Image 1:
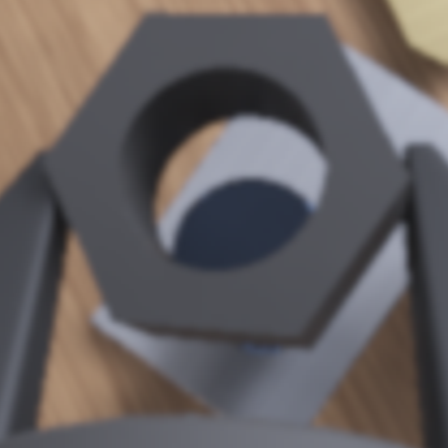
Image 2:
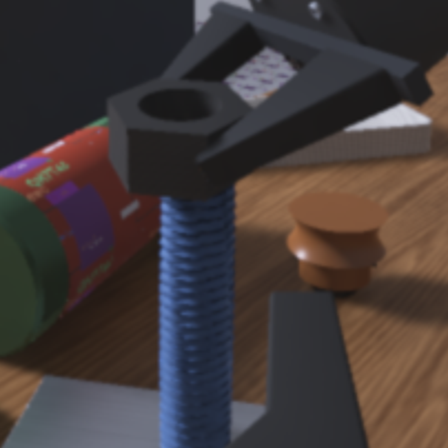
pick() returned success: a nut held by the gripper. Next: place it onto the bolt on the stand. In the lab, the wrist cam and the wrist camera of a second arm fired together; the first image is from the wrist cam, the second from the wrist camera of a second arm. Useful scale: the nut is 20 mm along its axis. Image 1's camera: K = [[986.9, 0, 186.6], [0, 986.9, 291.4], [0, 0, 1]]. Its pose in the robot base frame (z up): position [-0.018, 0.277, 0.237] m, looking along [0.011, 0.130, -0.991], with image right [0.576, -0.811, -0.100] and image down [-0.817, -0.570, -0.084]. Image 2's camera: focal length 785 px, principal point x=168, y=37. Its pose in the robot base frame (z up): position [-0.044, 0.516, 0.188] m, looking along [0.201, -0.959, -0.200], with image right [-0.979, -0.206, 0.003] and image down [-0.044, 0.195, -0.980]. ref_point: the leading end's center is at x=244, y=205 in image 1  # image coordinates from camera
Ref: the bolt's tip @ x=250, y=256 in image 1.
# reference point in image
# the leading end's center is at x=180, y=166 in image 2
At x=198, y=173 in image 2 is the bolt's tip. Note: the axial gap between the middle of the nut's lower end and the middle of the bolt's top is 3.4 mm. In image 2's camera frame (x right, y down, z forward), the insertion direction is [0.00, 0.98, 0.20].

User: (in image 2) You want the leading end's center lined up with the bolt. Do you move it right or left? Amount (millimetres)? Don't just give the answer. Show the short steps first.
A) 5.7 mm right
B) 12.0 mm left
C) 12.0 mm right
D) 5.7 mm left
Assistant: Leading end at x=180, y=166, bolt at x=198, y=173
Gap along the axis ≈ 3.4 mm
Pushed straight on, it lands at x=179, y=177
Its miss has a component of 18.6 px left
Scale that way ≈ 3.28 px/mm
Offset = 18.6 / 3.28 = 5.7 mm
So: A
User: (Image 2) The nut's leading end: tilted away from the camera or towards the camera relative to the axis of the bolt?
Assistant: away
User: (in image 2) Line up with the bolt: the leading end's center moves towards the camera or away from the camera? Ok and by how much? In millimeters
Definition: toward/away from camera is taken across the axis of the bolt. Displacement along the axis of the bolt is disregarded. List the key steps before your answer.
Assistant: Leading end at x=180, y=166, bolt at x=198, y=173
Gap along the axis ≈ 3.4 mm
Pushed straight on, it lands at x=179, y=177
Its miss has a component of 4.2 px towards the camera
Scale that way ≈ 1.22 px/mm
Offset = 4.2 / 1.22 = 3.4 mm
So: away, 3.4 mm
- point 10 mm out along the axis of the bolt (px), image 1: x=247, y=246
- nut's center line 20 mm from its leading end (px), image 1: x=219, y=168
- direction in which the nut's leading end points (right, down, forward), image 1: [0.20, 0.14, 0.97]
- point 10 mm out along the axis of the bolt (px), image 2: x=198, y=142
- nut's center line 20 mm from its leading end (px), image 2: x=180, y=105
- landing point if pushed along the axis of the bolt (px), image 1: x=245, y=209
